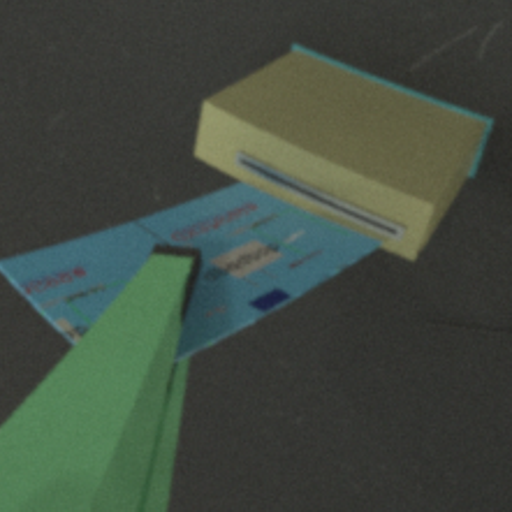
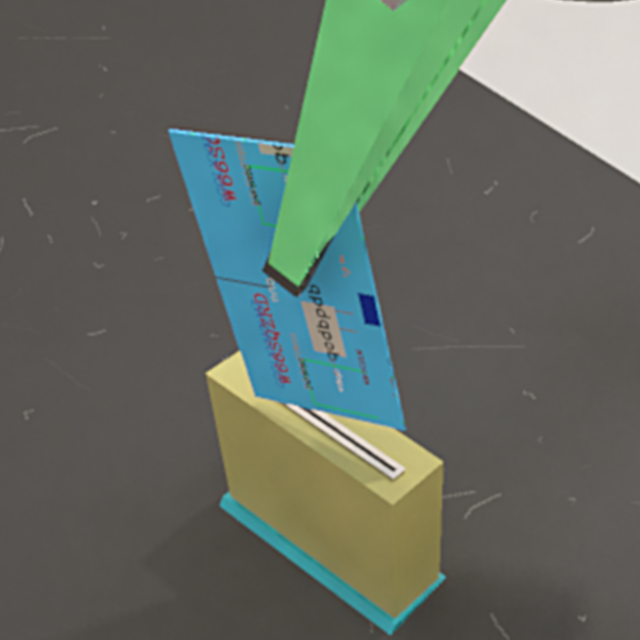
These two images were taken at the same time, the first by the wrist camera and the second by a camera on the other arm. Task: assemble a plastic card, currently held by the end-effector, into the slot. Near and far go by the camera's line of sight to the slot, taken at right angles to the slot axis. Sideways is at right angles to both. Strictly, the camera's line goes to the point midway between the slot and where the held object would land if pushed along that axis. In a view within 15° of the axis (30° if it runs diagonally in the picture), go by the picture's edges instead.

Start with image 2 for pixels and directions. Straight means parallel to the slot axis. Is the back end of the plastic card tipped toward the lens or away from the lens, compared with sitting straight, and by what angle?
Away from the lens, 11°

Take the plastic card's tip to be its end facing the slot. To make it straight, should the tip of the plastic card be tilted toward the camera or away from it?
The tip should be tilted 11° away from the camera.

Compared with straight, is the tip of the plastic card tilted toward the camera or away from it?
The tip is tilted 11° toward the camera.

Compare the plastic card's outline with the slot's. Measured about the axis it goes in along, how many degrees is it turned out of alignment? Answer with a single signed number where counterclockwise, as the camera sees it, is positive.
+13 degrees

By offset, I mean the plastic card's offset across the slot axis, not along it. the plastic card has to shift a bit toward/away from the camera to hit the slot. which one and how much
away, 1.7 mm

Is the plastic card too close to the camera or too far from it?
Too close

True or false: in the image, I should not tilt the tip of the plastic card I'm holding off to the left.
False

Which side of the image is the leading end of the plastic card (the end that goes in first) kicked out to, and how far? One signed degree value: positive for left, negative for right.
-8°

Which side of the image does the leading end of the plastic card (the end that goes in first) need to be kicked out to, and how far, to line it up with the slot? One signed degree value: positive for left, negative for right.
8°
